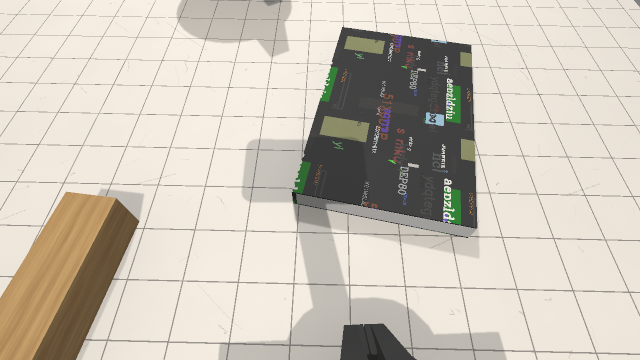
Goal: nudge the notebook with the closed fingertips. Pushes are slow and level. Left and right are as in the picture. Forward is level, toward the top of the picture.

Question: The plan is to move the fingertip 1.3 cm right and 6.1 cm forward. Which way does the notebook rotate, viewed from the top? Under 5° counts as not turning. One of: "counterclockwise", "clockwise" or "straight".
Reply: straight

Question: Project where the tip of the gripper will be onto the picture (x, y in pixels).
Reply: (381, 195)

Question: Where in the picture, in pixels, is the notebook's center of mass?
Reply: (393, 113)

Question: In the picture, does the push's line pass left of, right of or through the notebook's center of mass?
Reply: Through it
